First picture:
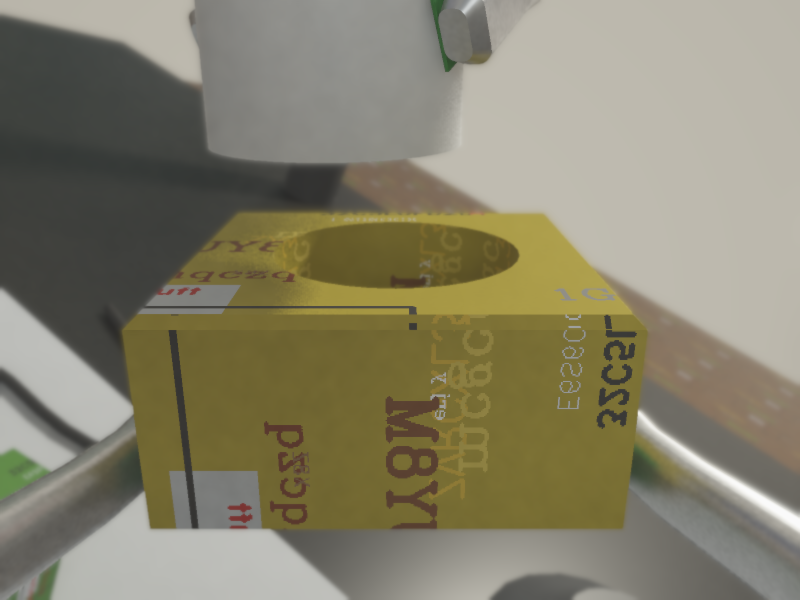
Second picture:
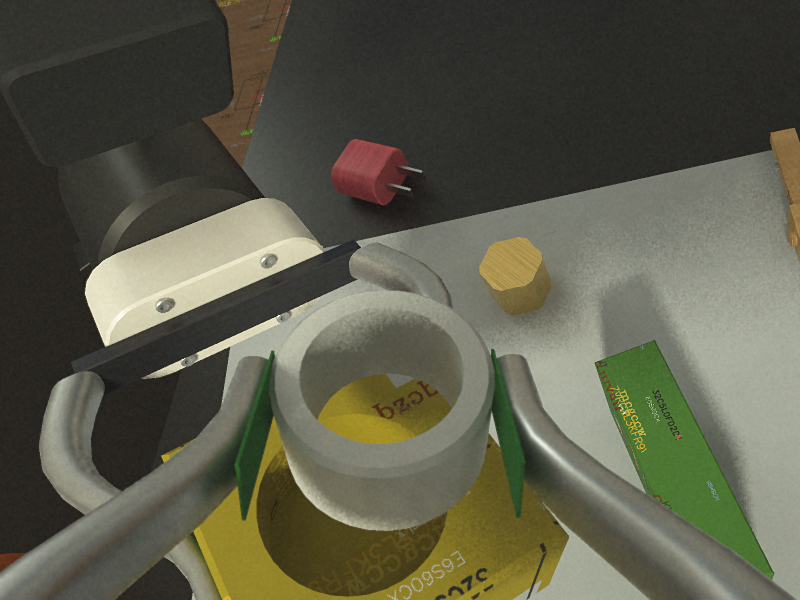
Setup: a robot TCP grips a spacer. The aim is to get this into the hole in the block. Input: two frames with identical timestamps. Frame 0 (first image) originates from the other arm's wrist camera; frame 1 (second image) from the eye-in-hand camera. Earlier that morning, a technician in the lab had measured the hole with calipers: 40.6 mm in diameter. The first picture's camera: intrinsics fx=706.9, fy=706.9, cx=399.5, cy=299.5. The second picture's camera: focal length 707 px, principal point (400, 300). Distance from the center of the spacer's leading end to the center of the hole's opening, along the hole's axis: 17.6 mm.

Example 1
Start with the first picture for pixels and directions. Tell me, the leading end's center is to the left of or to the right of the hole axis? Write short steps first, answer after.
Leading end at (336, 143), hole at (396, 249)
Gap along the axis ≈ 17.6 mm
Pushed straight in, it lands at (339, 250)
Its miss has a component of 56.5 px to the left
Scale that way ≈ 6.03 px/mm
Offset = 56.5 / 6.03 = 9.4 mm
=> left
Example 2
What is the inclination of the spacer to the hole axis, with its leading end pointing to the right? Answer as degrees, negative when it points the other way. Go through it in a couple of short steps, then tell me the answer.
Leading end at (336, 143)
10 mm back along its center line: (334, 76)
If it were straight, that would be at (334, 76)
The difference has a component of 0.2 px to the left
At about 6.57 px/mm, that's 0.2 / 6.57 = 0.0 mm
Its rear end leans asin(0.0 / 10) = 0° that way
=> 0
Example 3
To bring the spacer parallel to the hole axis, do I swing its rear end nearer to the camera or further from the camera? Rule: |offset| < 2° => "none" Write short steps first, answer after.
If it were straight, the spacer would be seen about 83° from end-on
It's seen about 82° from end-on
Its rear end leans 83 - 82 = 1° nearer to the camera, so its leading end points further from the camera
=> none
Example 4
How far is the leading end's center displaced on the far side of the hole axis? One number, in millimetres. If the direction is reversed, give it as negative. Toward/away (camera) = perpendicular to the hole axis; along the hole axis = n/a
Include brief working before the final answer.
The first picture: leading end at (336, 143), hole at (396, 249)
The second picture: leading end at (386, 433), hole at (352, 497)
Let g be the gap along the axis, d the offset away from the first picture's camera, and s the offset to the right in the first picture
s ≈ -9.4 mm
In the first picture it looks 16.8 mm out along the axis: 0.96 g + 0.27 d + 0.01 s = 16.8
In the second picture it looks 10.7 mm out along the axis: 0.42 g - 0.84 d - 0.35 s = 10.7
Solving: g = 17.6 mm, d = 0.0 mm
=> 0.0
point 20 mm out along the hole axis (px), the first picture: (396, 126)
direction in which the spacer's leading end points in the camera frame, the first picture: [0.00, 0.94, 0.35]
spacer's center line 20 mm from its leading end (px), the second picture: (381, 375)
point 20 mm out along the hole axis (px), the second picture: (344, 452)
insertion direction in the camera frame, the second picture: [0.02, 0.64, 0.77]
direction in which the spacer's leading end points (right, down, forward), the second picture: [0.02, 0.65, 0.76]
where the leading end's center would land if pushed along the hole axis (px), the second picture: (389, 473)
